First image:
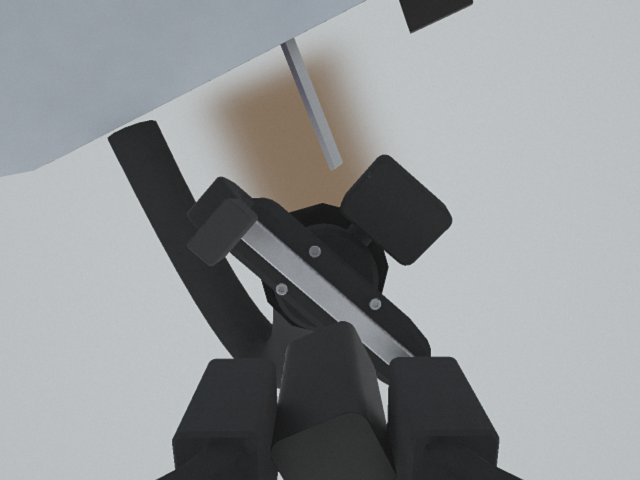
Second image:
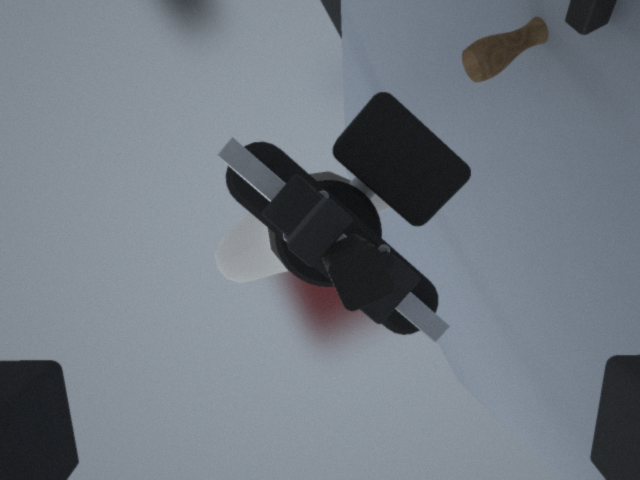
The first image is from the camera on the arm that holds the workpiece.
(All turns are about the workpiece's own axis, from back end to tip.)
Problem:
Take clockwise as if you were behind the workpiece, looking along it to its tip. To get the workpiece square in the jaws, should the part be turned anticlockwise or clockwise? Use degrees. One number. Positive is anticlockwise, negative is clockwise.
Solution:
-25
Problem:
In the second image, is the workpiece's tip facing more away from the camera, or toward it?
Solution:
toward
